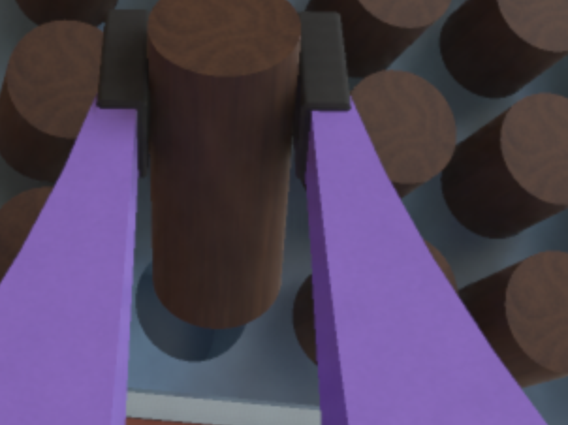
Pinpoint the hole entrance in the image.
(192, 302)
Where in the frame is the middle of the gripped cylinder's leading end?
(216, 276)
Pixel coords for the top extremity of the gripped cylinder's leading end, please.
(215, 227)
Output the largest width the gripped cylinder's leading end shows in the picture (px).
128 px
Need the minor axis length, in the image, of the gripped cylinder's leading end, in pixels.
100 px
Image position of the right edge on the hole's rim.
(249, 304)
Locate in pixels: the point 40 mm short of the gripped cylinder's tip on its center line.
(222, 75)
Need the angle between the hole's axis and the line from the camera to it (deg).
17 deg
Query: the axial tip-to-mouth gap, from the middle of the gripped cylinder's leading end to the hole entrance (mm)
23 mm
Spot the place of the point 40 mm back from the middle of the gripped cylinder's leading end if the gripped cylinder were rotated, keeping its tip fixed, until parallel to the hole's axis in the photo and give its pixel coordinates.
(297, 209)
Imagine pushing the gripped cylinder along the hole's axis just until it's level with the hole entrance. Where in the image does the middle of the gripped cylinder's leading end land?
(182, 304)
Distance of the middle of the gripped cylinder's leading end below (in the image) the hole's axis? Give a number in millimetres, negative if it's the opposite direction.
1
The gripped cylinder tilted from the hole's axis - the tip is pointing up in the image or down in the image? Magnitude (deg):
Down, 28 deg
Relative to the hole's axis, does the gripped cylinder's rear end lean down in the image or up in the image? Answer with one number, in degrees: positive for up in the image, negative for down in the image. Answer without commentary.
28
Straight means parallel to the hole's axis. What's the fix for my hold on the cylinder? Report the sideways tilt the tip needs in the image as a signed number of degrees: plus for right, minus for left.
-11°
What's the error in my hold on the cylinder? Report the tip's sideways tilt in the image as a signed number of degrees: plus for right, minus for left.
11°
